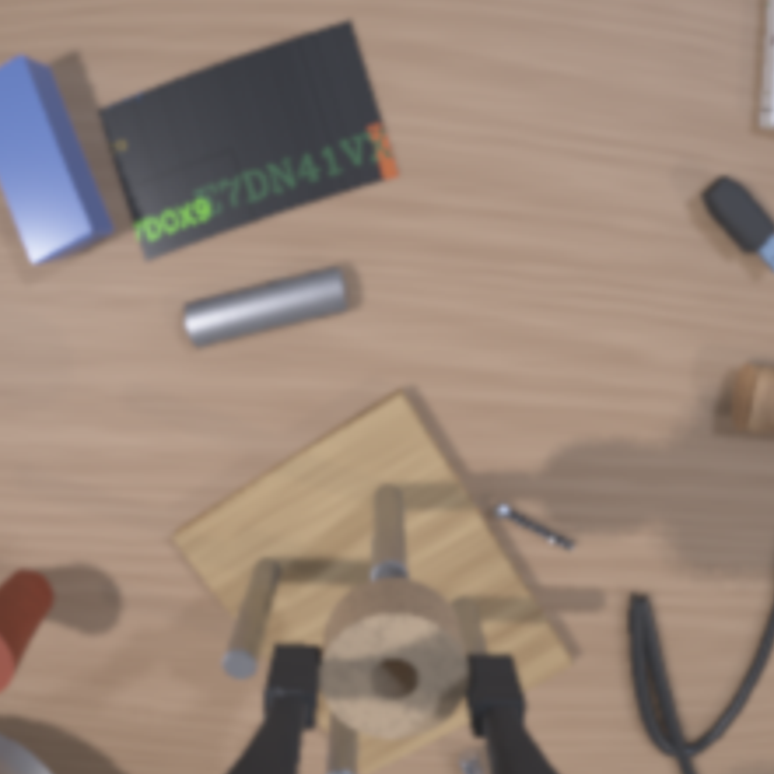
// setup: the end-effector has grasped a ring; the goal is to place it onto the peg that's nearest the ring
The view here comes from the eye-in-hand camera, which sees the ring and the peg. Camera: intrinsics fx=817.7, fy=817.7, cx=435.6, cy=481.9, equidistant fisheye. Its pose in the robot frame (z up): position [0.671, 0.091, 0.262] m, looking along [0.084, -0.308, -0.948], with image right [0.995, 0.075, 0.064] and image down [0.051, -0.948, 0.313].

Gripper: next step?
Move the ring 1.2 mm towards the camera. Then push it straight on.

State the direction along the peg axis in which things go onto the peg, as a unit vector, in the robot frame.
[0.00, 0.00, -1.00]

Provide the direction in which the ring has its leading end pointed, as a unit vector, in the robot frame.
[0.00, 0.00, -1.00]

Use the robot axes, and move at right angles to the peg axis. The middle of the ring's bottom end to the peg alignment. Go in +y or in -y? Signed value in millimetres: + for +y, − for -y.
+1.2

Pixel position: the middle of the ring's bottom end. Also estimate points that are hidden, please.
(392, 638)

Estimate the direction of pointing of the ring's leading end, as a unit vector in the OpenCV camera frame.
[-0.06, -0.31, 0.95]

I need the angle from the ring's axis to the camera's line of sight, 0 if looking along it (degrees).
29°

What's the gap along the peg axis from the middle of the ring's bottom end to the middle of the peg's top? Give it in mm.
28.7 mm

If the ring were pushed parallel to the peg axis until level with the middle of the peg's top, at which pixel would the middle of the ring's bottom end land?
(391, 583)

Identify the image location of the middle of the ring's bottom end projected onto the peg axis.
(391, 633)

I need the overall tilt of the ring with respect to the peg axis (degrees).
0°
